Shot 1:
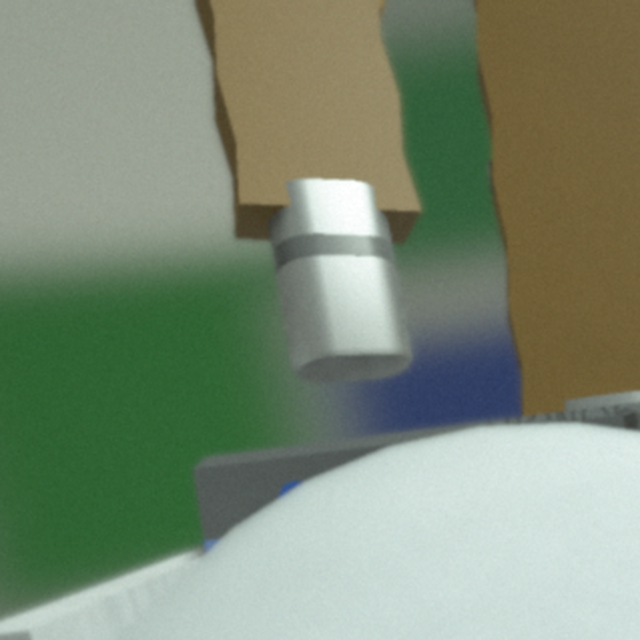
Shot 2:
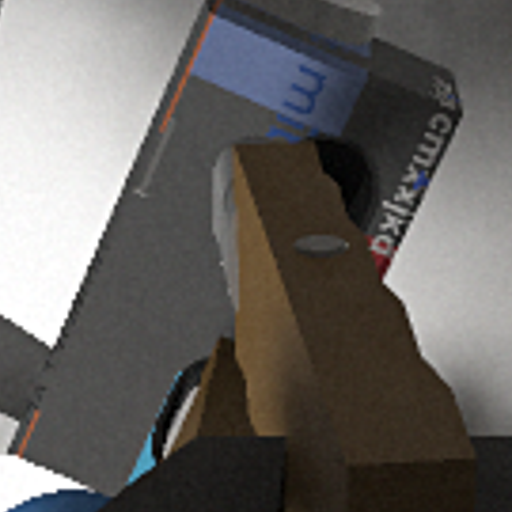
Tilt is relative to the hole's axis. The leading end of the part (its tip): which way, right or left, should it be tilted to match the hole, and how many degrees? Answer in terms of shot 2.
Right, 9°
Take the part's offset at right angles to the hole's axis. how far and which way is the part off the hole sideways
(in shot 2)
6.9 mm left
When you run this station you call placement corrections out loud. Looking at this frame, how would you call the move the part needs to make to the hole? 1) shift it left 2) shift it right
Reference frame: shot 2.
2
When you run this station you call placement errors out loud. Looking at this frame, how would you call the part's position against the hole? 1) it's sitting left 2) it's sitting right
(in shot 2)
1
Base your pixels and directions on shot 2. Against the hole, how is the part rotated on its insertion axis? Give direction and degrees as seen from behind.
Anticlockwise 24°
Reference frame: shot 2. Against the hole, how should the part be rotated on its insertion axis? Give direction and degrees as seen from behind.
Clockwise 24°
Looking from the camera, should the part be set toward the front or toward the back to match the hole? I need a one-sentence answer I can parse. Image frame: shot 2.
It should be set toward the back.
